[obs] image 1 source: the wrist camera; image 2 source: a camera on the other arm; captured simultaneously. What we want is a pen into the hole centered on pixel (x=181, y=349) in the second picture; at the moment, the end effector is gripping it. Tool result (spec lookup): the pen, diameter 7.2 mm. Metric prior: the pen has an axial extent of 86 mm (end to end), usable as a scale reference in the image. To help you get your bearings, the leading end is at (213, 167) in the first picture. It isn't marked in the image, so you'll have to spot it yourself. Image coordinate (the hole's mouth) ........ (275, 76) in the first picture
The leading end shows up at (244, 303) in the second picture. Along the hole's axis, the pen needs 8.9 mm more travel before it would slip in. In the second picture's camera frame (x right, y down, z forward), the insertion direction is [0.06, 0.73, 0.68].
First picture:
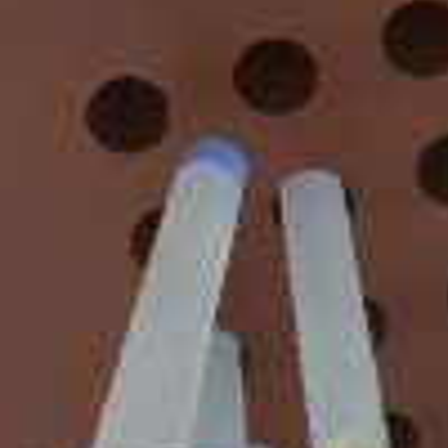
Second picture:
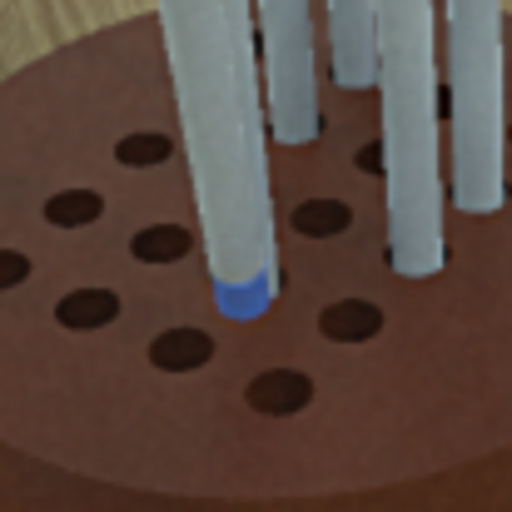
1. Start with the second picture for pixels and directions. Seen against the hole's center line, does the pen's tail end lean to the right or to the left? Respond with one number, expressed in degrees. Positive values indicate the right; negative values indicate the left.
-2
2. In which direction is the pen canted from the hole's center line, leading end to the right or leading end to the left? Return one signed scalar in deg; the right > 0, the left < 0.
2
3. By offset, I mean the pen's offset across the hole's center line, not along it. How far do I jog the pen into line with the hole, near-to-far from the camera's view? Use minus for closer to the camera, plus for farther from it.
+3 mm
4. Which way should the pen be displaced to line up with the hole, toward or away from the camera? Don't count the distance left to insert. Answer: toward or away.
away
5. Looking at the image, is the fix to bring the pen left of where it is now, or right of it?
The fix is to bring it left.
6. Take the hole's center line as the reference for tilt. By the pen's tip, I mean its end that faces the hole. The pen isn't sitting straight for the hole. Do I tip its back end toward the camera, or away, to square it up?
Away
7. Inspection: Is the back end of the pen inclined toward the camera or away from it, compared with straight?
The back end is inclined 10° toward the camera.
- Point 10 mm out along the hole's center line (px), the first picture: (281, 115)
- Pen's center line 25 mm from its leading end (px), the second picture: (222, 178)
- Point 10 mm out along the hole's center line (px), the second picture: (172, 294)
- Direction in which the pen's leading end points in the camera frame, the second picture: [0.07, 0.61, 0.79]
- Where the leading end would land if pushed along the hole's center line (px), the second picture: (250, 352)
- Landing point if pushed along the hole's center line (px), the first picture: (210, 131)
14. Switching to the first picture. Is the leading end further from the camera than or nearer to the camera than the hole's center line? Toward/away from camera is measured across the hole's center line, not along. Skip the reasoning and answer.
Further
